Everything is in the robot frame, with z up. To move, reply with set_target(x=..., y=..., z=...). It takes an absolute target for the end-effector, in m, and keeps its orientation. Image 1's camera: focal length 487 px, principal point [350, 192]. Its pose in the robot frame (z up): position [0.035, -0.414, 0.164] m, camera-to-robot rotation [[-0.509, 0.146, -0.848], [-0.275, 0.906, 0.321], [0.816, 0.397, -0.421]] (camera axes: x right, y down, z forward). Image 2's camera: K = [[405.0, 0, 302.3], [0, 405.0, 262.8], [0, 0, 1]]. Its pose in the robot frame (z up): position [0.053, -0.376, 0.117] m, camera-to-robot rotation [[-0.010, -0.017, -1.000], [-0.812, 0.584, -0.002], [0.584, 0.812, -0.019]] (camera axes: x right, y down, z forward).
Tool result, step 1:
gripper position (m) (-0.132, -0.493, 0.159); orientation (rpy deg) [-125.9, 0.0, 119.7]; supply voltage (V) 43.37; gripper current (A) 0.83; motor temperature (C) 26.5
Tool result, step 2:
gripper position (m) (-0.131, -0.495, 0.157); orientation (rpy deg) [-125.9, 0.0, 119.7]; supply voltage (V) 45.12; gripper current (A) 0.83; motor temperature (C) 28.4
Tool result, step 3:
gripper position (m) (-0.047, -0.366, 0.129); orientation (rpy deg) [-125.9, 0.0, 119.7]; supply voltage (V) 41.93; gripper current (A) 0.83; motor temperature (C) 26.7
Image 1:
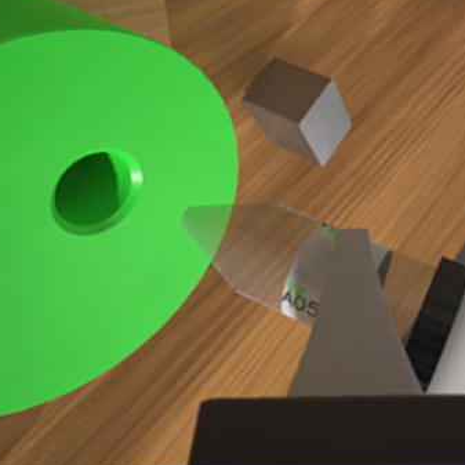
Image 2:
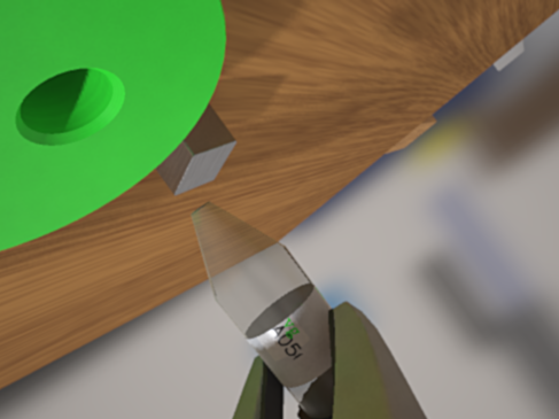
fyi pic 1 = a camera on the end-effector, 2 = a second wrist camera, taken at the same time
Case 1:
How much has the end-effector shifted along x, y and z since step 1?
(0.085, 0.127, -0.030)
